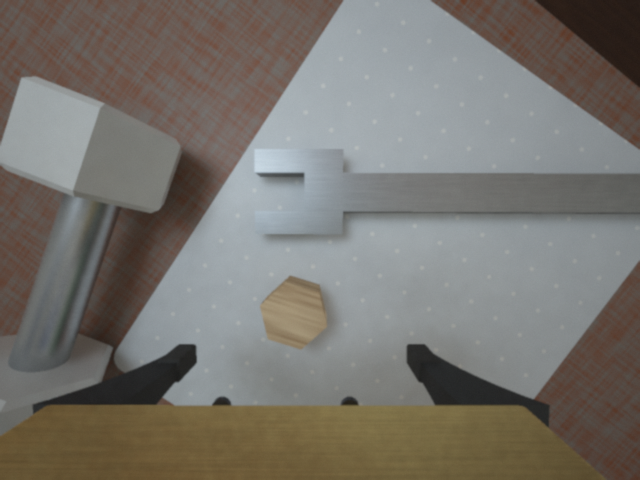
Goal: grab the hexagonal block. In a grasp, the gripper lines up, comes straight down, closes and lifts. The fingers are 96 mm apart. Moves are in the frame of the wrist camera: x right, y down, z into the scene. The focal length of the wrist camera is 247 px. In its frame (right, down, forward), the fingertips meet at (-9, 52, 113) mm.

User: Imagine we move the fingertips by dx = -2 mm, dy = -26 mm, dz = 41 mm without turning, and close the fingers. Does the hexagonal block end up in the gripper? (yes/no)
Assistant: no
